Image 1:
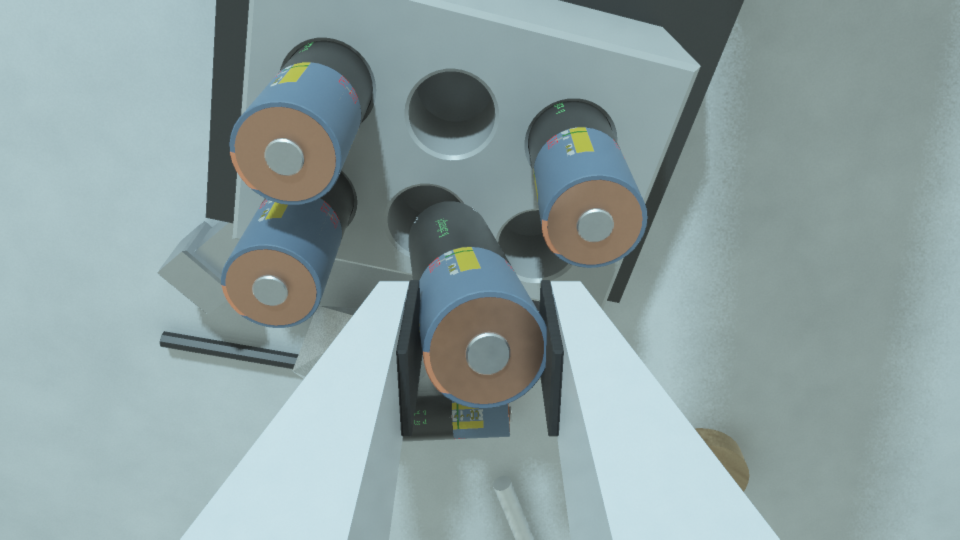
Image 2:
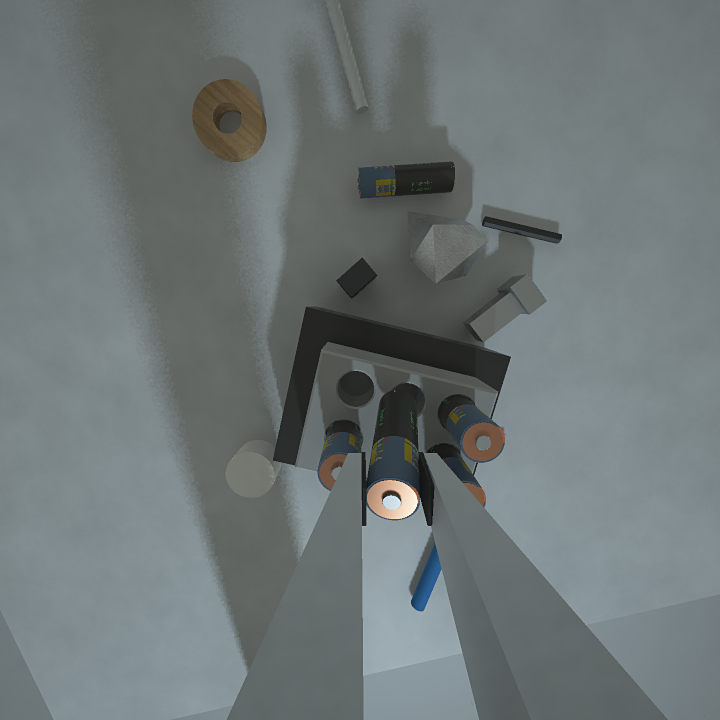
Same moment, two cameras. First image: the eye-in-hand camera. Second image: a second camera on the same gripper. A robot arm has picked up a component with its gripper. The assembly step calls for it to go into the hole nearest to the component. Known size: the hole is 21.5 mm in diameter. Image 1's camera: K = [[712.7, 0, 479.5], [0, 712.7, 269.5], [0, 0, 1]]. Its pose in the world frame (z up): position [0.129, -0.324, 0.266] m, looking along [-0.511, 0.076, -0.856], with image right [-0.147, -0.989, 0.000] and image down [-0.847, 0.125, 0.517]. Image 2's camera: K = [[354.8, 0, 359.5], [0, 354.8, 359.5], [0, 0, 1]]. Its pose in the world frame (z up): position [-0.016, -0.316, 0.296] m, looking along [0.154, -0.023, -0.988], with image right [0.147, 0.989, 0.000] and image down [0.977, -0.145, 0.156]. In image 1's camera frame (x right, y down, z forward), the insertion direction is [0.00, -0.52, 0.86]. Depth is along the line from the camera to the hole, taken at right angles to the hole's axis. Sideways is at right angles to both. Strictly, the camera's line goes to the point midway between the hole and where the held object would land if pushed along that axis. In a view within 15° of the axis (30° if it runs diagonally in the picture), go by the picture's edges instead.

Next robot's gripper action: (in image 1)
Swing the component's tail end 5.7° left and 14.6° to the far side, pivoting on its tip. Shift the component 6.3 mm left and 0.8 mm to the far side. Then guide it straight in.
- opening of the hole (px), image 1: (427, 223)
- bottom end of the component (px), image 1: (449, 241)
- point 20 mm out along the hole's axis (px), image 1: (422, 261)
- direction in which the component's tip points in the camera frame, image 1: [-0.13, -0.30, 0.95]
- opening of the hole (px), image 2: (406, 401)
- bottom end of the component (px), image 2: (397, 406)
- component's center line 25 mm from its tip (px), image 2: (396, 431)
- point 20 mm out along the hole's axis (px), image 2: (411, 411)
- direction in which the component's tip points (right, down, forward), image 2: [0.13, -0.38, 0.91]
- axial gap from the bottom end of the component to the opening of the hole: 9.9 mm
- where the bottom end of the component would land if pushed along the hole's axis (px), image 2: (396, 401)
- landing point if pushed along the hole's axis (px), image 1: (450, 223)
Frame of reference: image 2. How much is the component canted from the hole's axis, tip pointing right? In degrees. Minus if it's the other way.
12.3
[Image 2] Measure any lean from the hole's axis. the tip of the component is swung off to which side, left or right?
right
